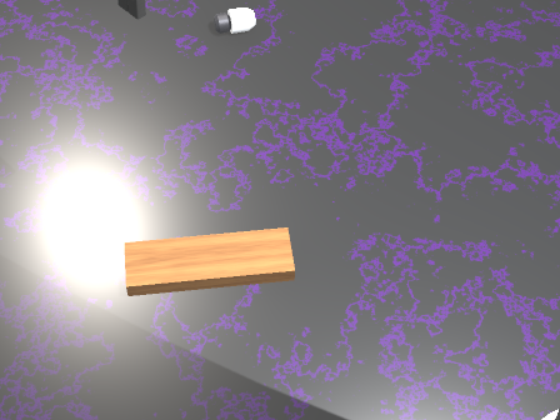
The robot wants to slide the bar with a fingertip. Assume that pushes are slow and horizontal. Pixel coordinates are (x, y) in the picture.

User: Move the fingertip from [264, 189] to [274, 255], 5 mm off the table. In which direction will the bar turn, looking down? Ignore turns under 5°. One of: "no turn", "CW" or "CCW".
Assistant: CW
